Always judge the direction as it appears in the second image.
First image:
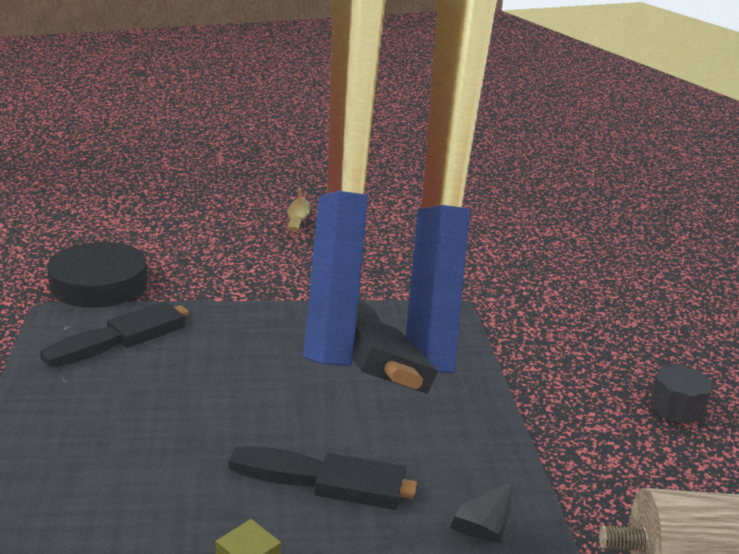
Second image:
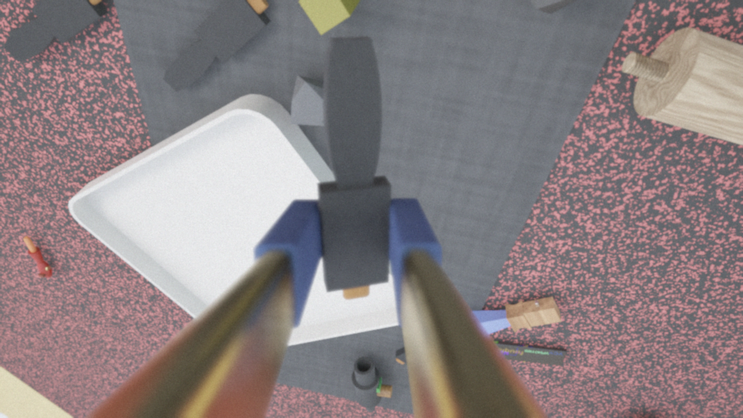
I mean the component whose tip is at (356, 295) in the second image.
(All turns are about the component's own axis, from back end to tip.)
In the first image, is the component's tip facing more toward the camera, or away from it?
Toward
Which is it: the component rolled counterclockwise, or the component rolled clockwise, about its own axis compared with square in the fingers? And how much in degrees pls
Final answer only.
14 degrees counterclockwise
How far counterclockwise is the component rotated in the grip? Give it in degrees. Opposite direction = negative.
+14
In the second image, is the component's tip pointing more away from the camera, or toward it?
Away
